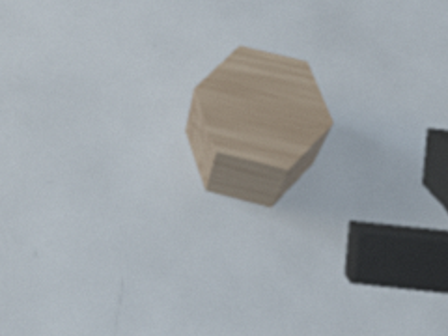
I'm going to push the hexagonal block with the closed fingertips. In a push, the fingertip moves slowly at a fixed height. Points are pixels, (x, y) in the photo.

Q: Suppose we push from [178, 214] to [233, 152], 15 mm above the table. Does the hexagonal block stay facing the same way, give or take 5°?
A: Yes
